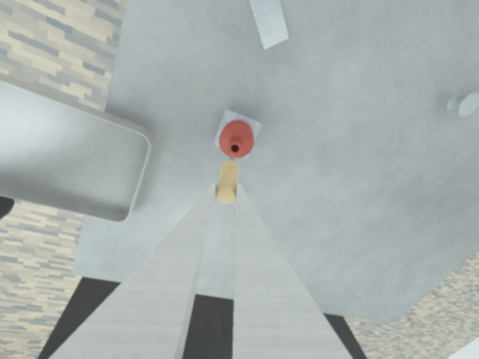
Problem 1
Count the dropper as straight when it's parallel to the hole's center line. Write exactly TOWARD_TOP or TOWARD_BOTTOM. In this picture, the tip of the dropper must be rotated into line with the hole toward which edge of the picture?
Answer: TOWARD_BOTTOM
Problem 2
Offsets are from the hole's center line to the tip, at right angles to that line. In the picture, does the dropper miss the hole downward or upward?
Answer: It misses upward in the picture.
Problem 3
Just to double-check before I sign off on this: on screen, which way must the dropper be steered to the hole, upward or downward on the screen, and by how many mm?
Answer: Downward, 3 mm
